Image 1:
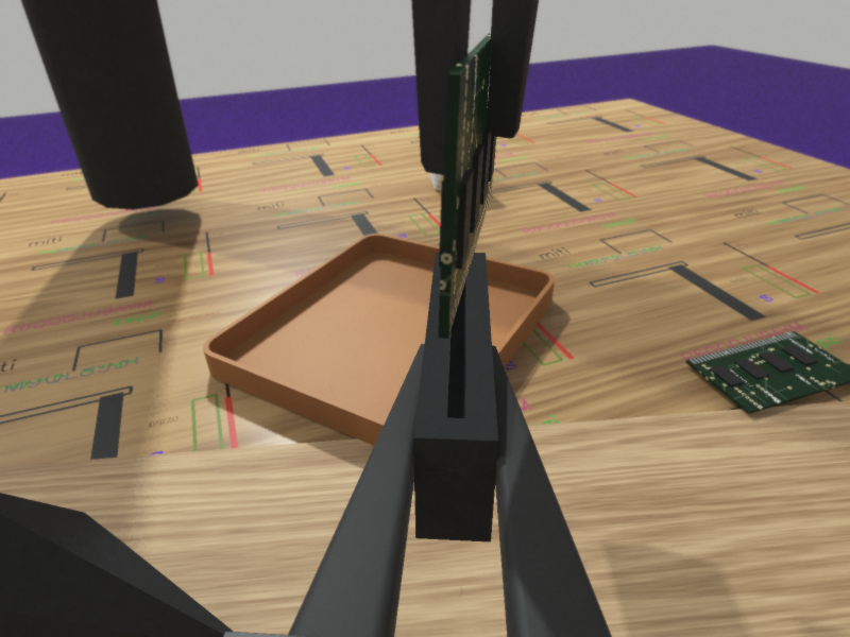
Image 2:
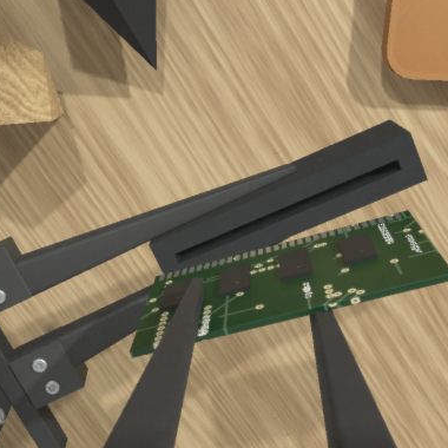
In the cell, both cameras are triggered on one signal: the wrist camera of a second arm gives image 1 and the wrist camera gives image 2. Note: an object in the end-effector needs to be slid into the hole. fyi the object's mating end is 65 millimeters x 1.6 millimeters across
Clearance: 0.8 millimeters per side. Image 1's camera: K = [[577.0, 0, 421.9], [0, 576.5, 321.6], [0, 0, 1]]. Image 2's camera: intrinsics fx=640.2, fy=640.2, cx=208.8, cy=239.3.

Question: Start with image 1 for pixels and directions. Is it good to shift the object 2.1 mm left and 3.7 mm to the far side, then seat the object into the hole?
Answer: Not yet. Roll the object 8° counterclockwise, as seen from its back end. Then make that move, and guide it straight in.
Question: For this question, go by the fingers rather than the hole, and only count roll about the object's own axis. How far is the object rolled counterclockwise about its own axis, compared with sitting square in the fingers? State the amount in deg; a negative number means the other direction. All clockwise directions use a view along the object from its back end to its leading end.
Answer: 17
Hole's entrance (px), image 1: [458, 321]
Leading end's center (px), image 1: [470, 251]
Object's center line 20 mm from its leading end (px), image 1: [477, 151]
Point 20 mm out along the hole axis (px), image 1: [460, 237]
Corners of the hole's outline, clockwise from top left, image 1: [454, 260], [466, 260], [465, 418], [447, 417]
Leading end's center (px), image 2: [278, 246]
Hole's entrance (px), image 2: [284, 213]
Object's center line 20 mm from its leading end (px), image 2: [281, 279]
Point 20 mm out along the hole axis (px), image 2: [289, 235]
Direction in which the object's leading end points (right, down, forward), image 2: [0.06, -0.35, 0.93]
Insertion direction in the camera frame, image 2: [0.05, -0.32, 0.95]
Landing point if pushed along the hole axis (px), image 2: [274, 225]
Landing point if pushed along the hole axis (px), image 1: [467, 330]
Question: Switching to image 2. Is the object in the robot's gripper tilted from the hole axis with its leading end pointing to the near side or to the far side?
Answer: Near side
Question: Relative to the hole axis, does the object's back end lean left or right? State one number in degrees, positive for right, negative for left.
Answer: -1
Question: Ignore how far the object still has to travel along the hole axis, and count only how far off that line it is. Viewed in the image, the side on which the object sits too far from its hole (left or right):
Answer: Left
